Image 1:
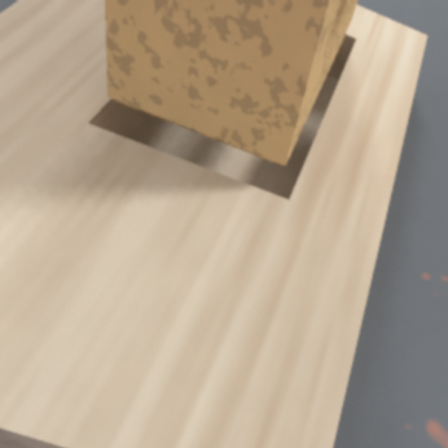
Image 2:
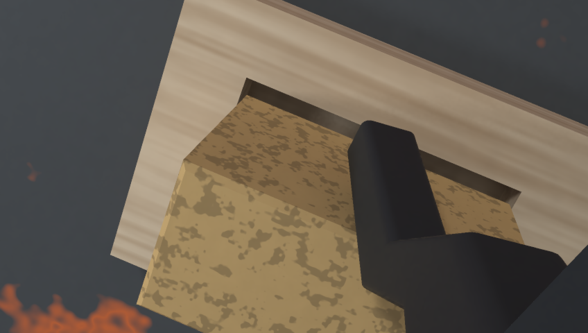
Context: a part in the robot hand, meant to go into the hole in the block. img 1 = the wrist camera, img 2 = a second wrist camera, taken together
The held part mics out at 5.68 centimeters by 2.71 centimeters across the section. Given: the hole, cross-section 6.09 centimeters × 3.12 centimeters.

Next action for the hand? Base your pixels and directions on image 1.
It's lined up and straight, so guide it straight in.
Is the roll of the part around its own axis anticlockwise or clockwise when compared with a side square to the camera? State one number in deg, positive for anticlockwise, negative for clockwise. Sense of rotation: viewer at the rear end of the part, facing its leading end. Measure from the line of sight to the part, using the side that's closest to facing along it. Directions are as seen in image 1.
-11.6
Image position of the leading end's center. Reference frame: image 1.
[252, 55]
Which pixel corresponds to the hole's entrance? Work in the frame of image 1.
[249, 72]
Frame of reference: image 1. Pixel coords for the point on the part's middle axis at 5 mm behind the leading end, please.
[257, 28]
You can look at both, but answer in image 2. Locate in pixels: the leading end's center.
[351, 203]
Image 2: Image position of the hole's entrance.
[353, 197]
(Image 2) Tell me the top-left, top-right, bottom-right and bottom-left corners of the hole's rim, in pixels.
[246, 77], [521, 191], [453, 309], [202, 203]
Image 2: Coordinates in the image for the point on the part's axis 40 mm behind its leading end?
[330, 310]
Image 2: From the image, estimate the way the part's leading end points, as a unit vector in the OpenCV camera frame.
[0.17, -0.35, 0.92]
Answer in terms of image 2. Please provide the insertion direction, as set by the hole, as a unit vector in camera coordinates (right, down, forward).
[0.17, -0.35, 0.92]
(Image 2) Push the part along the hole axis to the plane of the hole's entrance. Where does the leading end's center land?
[353, 197]
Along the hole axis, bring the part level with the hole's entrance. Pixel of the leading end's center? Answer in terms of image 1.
[249, 71]
